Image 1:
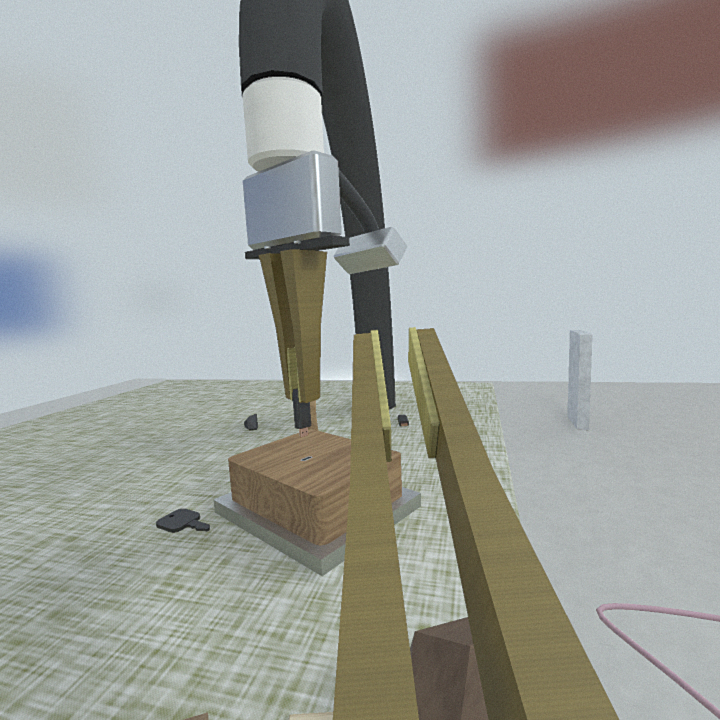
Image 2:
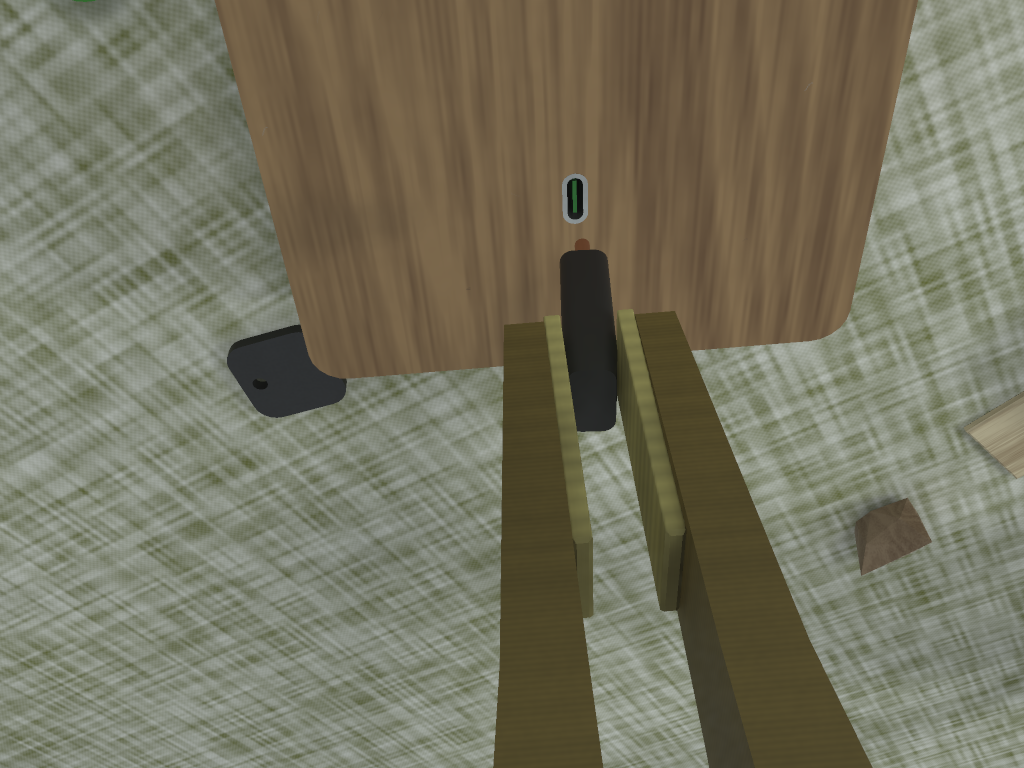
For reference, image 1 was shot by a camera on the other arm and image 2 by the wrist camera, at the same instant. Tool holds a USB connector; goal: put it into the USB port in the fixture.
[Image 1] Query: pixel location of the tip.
x=303, y=436
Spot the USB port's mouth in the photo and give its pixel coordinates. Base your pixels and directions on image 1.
x=306, y=458
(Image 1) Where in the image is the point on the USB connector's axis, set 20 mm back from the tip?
x=302, y=410
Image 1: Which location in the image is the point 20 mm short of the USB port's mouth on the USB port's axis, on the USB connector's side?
x=304, y=434
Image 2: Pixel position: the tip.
x=582, y=259
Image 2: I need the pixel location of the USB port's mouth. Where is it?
x=575, y=199
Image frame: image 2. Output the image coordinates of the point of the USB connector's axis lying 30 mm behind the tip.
x=589, y=369
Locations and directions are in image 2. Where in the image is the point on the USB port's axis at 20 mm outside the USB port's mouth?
x=587, y=261
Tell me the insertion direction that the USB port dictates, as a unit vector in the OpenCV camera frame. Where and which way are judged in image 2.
[-0.05, -0.67, 0.74]
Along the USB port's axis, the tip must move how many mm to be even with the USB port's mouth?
18.4 mm
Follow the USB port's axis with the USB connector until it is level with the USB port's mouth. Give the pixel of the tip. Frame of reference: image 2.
x=571, y=201
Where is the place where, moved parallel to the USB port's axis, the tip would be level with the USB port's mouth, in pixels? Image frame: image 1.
x=305, y=458
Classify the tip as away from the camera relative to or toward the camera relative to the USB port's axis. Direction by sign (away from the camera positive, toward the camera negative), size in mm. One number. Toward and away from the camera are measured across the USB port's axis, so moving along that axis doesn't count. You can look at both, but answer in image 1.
0.2
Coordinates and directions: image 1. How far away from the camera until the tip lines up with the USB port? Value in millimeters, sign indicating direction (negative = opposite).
-0.2
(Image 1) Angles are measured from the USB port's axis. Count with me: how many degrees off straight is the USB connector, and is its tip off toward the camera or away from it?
5 degrees, toward the camera.
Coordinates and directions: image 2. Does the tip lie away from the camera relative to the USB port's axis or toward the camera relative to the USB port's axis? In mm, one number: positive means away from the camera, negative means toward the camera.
0.4
